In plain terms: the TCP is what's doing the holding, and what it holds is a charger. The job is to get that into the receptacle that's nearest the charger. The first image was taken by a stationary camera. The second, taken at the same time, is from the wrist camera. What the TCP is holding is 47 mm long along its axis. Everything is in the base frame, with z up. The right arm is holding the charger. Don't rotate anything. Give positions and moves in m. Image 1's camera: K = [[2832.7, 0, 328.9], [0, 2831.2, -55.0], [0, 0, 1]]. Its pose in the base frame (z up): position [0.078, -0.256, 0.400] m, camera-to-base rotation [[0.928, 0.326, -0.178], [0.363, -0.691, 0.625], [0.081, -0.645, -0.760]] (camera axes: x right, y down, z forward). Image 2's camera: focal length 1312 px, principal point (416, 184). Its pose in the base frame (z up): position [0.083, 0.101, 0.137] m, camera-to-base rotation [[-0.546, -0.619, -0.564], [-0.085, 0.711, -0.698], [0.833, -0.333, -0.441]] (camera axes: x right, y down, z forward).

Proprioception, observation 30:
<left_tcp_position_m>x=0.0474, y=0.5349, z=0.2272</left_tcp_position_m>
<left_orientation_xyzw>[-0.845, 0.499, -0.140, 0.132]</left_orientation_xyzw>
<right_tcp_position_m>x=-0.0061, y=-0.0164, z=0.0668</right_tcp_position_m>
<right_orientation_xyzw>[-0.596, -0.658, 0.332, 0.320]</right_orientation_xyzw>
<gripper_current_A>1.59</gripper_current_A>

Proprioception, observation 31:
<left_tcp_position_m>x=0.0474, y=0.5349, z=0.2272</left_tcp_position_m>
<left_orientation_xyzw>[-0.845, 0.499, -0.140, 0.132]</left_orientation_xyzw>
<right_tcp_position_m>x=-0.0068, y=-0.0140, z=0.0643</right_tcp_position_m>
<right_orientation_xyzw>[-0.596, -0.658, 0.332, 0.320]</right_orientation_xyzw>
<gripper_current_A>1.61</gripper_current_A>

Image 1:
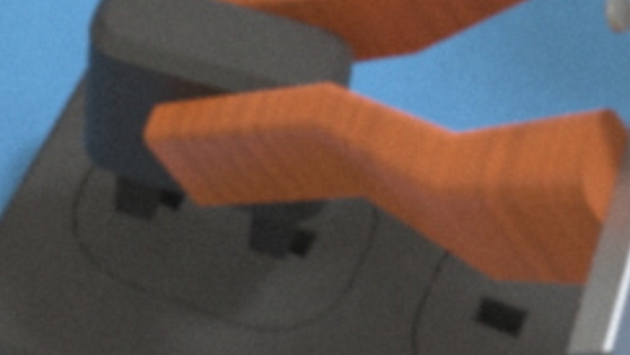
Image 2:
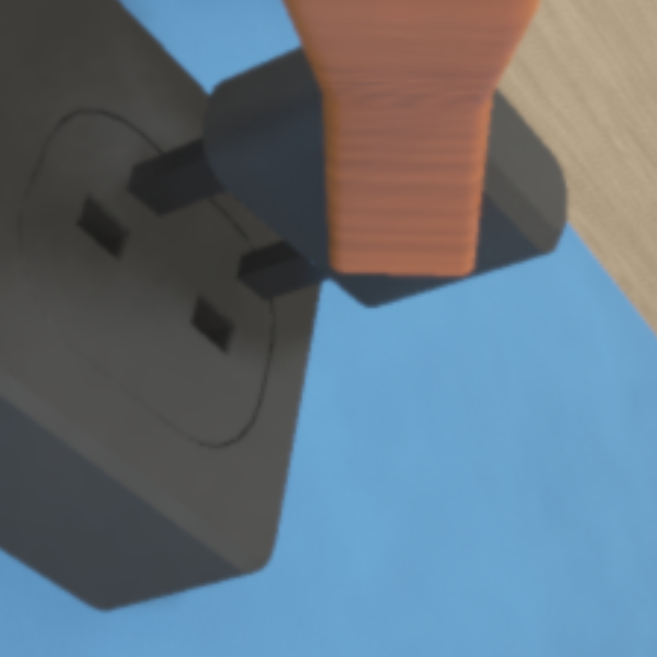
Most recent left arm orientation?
[-0.845, 0.499, -0.140, 0.132]
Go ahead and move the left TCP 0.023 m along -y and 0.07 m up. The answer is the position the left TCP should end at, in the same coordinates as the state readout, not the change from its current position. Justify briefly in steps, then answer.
Now at x=0.0474, y=0.5349, z=0.2272
Move by x=0.0000, y=-0.0230, z=0.0700
x: 0.0474 + 0.0000 = 0.0474
y: 0.5349 - 0.0230 = 0.5119
z: 0.2272 + 0.0700 = 0.2972
=> x=0.0474, y=0.5119, z=0.2972
